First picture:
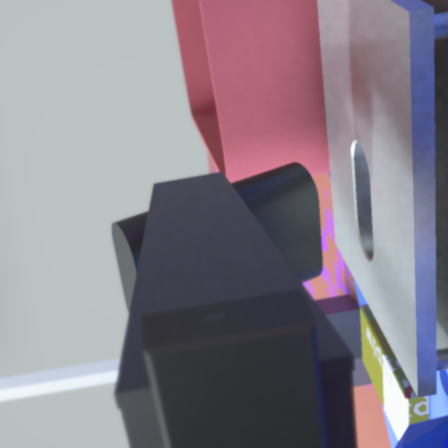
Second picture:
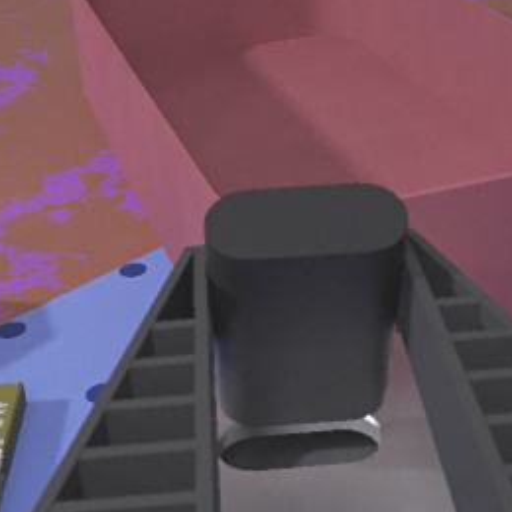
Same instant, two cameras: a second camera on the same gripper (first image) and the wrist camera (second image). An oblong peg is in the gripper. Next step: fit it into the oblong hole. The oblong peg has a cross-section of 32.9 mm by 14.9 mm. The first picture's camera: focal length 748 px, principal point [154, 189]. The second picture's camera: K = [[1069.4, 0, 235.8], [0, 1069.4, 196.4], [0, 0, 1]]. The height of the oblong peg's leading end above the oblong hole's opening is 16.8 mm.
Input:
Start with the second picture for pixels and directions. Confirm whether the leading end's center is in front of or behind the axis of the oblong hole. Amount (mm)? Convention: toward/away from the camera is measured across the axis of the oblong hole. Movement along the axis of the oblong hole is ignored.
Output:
6 mm in front
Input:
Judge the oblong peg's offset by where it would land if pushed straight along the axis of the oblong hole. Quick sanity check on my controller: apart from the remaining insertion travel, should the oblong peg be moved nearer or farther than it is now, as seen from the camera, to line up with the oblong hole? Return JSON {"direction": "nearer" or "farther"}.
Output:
{"direction": "farther"}
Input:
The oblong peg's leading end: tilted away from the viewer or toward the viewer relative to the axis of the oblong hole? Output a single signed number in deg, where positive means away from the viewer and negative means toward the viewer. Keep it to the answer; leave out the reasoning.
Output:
20.3
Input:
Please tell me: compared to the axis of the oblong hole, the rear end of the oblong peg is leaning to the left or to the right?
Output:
right
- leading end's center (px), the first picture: [304, 220]
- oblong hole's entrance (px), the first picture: [362, 201]
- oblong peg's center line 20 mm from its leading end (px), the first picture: [236, 245]
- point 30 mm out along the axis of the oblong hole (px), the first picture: [250, 221]
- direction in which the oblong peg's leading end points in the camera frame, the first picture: [0.91, -0.30, 0.29]
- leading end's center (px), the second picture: [302, 390]
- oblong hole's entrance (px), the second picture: [299, 439]
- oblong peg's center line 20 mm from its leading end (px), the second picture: [303, 328]
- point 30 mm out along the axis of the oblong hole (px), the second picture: [292, 316]
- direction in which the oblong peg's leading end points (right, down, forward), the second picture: [0.03, 0.68, 0.73]
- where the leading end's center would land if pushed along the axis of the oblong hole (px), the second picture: [305, 458]
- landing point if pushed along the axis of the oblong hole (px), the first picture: [368, 209]
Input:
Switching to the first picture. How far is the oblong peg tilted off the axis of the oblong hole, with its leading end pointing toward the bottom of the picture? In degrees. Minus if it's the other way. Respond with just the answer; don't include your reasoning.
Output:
-9.1
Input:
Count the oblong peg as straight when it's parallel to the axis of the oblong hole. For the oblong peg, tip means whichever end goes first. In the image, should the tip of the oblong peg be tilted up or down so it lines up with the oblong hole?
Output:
down
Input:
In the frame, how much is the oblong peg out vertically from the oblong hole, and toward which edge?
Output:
2 mm, toward the bottom edge
